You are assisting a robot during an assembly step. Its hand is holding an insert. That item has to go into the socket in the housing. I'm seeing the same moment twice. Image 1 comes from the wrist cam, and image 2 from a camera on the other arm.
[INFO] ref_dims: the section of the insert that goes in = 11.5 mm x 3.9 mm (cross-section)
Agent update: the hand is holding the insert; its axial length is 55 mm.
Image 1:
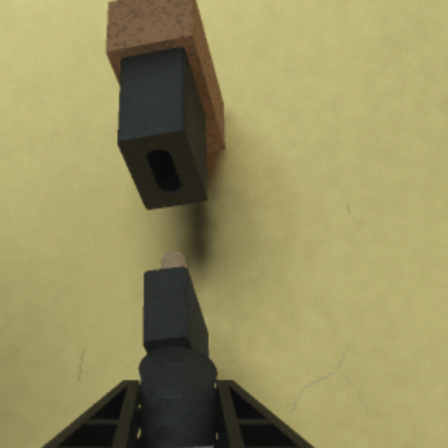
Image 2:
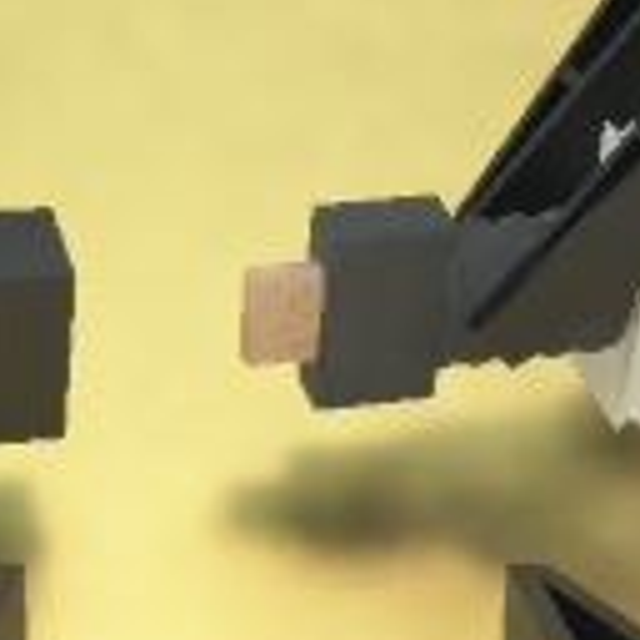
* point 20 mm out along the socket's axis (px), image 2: x=253, y=310
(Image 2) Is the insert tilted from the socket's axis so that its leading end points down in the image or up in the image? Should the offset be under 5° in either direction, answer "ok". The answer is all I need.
ok
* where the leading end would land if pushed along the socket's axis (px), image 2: x=52, y=331
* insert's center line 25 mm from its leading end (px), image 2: x=476, y=293
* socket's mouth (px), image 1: x=164, y=172
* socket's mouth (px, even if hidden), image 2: x=58, y=324
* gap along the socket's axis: 20.0 mm
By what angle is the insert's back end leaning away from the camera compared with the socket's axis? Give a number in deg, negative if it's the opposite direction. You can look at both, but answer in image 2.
-1
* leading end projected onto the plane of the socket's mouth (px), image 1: x=177, y=178
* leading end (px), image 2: x=246, y=317
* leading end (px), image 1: x=177, y=270
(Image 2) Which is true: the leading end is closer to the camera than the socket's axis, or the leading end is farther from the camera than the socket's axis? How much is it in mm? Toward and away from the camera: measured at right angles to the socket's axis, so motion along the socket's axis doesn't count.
farther, 2.9 mm
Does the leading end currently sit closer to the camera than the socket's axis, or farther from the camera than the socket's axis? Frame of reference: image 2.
farther
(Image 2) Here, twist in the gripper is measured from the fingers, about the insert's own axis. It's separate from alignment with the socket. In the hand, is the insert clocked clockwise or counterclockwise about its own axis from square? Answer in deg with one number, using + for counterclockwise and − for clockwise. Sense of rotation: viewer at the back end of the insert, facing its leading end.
+11
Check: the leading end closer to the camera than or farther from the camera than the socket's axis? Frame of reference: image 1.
farther
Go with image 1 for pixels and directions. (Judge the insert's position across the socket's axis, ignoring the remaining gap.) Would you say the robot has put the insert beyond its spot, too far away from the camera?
Yes
